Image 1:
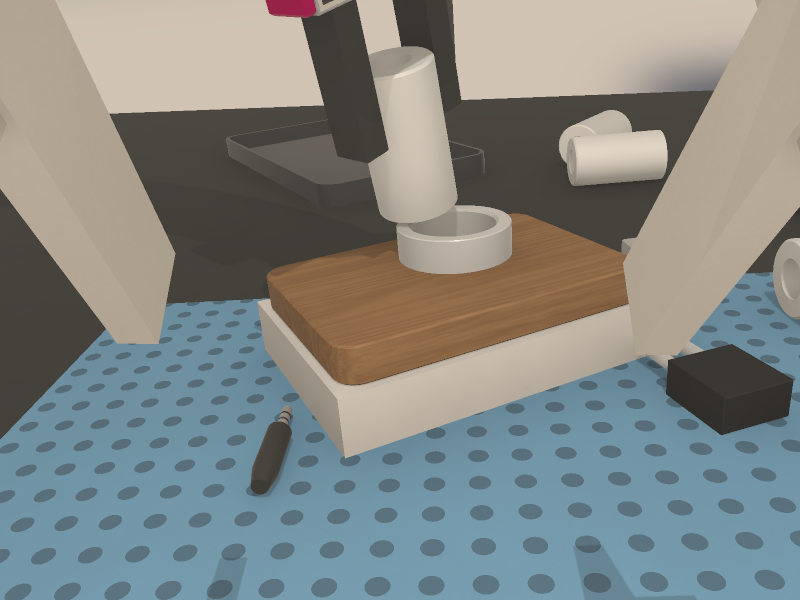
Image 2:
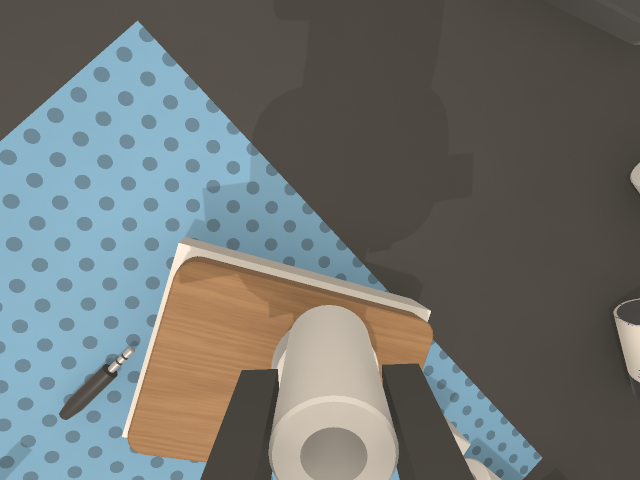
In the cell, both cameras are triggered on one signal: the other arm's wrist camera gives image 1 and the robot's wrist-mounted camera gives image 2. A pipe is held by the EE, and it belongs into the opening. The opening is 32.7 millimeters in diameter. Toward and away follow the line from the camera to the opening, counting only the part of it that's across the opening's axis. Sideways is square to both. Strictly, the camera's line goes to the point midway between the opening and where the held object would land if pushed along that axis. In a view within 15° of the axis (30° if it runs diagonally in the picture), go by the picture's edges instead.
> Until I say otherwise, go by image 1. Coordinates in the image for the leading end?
(418, 202)
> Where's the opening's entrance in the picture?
(453, 221)
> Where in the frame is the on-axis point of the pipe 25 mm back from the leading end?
(406, 143)
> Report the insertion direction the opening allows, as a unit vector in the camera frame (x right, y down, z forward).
[0.08, 0.92, 0.39]
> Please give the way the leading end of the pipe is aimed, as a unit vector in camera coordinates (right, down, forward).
[0.19, 0.80, 0.57]
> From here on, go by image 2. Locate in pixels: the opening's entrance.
(328, 378)
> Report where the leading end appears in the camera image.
(328, 343)
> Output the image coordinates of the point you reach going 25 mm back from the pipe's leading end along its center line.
(330, 380)
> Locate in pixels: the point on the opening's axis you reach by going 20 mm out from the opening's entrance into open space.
(342, 405)
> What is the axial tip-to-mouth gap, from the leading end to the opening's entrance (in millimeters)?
5.4
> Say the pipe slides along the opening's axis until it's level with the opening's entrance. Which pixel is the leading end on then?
(325, 337)
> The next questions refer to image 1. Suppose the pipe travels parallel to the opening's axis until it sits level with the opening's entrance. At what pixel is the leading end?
(419, 215)
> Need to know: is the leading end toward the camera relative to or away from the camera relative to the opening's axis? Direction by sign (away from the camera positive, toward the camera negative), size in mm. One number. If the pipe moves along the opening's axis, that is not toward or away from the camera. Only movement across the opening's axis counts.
11.3
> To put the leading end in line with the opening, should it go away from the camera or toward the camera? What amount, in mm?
11.3 mm toward
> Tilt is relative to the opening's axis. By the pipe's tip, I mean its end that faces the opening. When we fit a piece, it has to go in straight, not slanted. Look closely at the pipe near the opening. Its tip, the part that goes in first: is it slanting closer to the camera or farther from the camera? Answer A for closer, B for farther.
B
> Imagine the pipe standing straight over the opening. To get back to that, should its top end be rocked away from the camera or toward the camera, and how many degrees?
Away from the camera, 12 degrees.
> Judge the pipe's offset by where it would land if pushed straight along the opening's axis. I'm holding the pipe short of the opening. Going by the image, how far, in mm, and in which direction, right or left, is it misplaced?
13.1 mm, left
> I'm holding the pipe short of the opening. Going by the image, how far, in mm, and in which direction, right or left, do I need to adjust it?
13.1 mm, right
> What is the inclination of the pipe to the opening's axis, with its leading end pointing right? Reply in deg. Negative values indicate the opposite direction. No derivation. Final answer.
6
